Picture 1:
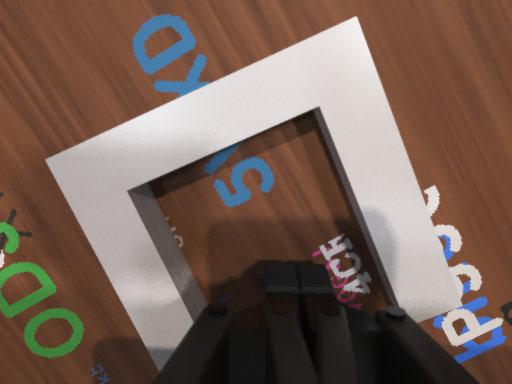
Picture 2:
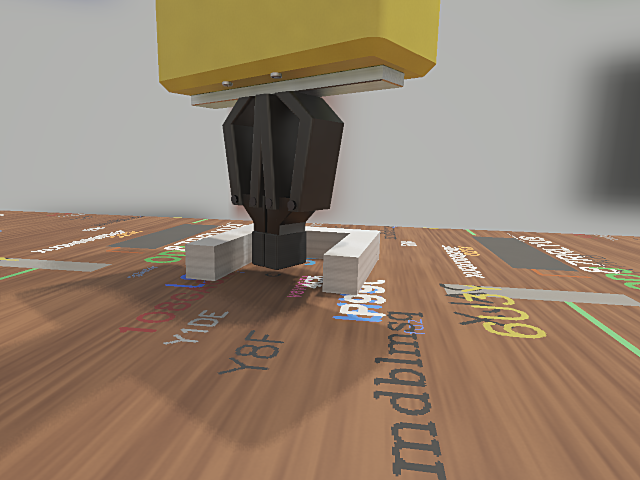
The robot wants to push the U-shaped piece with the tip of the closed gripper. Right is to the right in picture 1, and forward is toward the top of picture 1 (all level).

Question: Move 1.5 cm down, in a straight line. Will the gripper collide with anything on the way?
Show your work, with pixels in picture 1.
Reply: Path of the gripper's tip: [294, 297] to [291, 277]
Height above the table: 0.8 cm to -0.7 cm
After 0.8 cm, a finger hits the table at [295, 256].
Answer: Yes.
